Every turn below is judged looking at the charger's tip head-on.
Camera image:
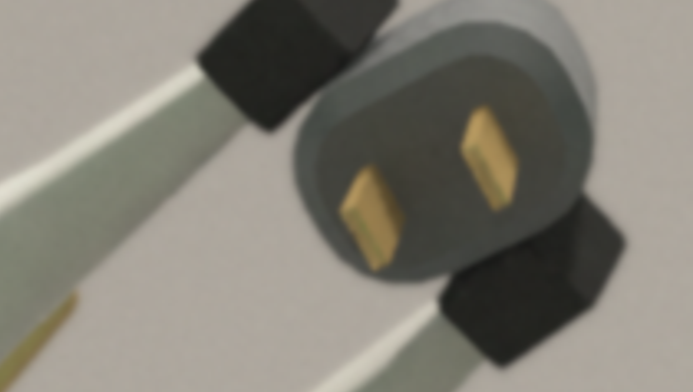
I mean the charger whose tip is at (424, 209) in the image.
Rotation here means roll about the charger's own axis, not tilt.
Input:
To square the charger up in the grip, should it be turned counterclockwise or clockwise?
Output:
counterclockwise
